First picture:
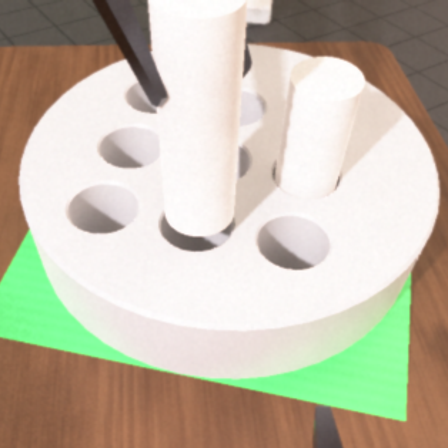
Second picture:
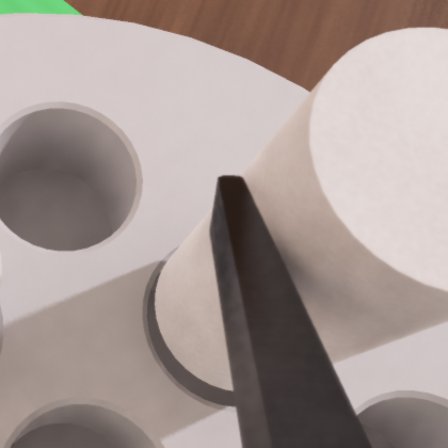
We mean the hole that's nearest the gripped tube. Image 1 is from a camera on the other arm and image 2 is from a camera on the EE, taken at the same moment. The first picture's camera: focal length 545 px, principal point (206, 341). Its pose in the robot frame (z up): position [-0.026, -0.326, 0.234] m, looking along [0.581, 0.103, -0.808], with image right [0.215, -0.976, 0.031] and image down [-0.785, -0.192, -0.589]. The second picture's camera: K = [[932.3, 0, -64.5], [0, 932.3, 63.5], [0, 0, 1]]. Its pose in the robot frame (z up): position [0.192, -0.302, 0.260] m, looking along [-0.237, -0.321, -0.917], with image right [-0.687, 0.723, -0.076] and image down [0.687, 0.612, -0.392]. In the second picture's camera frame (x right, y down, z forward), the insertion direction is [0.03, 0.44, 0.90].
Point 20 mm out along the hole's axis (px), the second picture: (260, 297)
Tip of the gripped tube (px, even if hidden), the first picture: (199, 212)
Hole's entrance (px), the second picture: (230, 320)
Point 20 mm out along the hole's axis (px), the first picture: (196, 186)
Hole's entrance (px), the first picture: (196, 222)
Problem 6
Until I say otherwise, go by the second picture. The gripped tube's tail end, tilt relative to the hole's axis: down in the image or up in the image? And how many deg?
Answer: Down, 1 degree
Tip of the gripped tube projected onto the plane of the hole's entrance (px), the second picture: (224, 316)
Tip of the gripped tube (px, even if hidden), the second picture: (232, 310)
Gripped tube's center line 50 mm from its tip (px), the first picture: (198, 103)
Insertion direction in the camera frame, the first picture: [-0.01, 0.53, 0.85]
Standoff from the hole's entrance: 5.9 mm
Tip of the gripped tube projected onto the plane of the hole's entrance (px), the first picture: (199, 223)
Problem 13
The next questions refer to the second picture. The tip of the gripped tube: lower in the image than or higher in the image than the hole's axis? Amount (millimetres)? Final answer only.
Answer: Higher, 0.7 mm
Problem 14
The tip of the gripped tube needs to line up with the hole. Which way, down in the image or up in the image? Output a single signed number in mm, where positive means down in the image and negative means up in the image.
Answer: 0.7
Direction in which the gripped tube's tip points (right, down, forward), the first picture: [-0.01, 0.54, 0.84]
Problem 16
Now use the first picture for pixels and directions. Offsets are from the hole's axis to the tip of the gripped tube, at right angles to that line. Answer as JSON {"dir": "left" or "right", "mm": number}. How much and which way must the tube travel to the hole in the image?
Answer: {"dir": "left", "mm": 1.2}
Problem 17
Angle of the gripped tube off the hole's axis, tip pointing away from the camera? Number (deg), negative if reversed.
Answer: -1
